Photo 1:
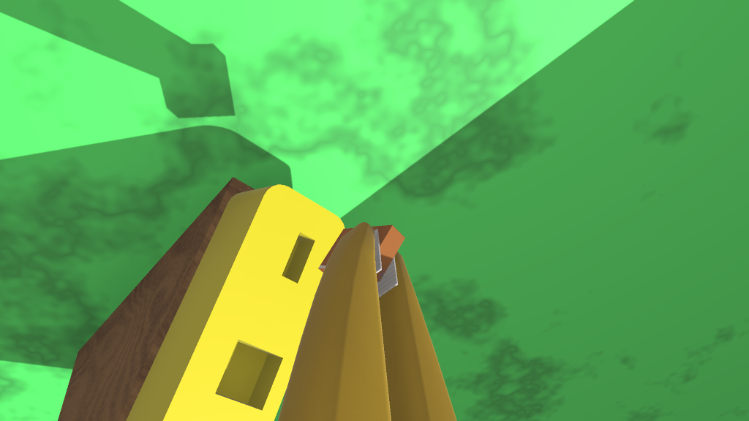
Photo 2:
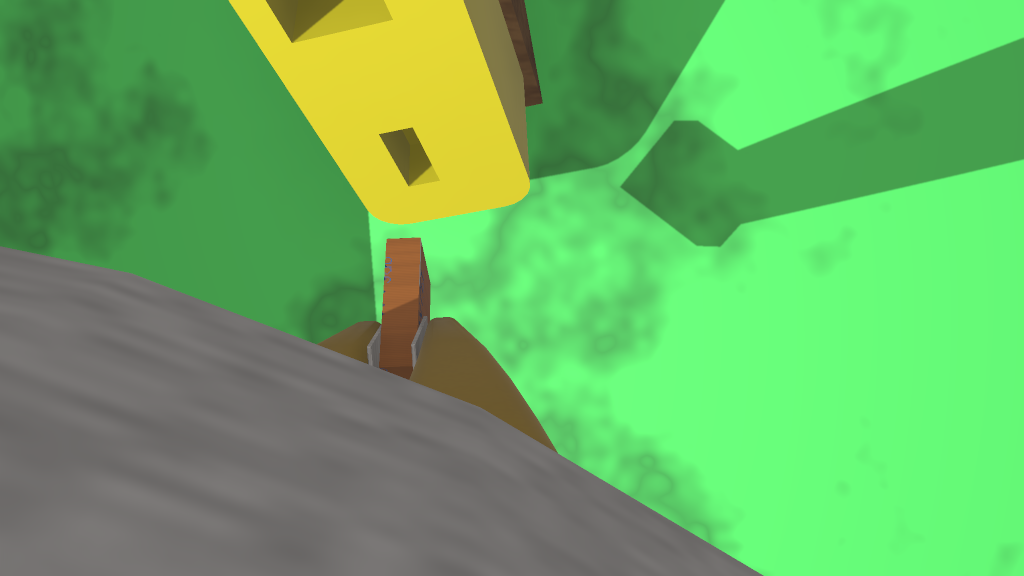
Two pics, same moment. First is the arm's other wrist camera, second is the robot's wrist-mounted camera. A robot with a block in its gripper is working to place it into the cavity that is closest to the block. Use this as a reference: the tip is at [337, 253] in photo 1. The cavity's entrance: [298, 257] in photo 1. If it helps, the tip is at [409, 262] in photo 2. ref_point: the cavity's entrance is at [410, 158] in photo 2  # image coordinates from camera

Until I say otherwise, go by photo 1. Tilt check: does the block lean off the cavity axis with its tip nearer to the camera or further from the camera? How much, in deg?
nearer, 1°
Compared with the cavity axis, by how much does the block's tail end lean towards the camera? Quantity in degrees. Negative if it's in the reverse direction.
-1
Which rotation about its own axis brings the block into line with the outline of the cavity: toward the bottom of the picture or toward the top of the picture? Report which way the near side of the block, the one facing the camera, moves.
down
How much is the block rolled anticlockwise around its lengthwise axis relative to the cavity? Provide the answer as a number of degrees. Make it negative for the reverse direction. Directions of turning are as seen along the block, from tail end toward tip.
-12
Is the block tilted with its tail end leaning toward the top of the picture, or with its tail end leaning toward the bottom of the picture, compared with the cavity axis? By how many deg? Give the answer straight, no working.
0°
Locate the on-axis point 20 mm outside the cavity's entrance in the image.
[330, 257]
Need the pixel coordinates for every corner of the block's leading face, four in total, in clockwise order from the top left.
[343, 228], [355, 240], [331, 279], [317, 268]
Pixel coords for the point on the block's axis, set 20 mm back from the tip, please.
[376, 253]
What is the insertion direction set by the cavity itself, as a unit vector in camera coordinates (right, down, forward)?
[-0.59, 0.07, 0.80]
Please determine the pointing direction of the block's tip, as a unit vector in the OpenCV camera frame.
[-0.60, 0.07, 0.80]
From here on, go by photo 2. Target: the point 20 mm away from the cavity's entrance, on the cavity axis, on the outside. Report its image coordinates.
[407, 243]
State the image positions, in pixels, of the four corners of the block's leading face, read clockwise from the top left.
[386, 238], [420, 237], [430, 283], [399, 285]
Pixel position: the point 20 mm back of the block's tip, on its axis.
[405, 362]
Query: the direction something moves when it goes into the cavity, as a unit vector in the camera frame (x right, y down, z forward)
[-0.04, -0.85, 0.53]
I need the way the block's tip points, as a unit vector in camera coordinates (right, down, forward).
[-0.03, -0.85, 0.52]
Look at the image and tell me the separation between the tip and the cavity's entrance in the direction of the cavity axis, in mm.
23.3 mm
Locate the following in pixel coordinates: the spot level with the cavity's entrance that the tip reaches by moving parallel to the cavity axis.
[412, 161]
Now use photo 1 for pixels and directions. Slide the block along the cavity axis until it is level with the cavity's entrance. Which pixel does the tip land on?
[299, 254]
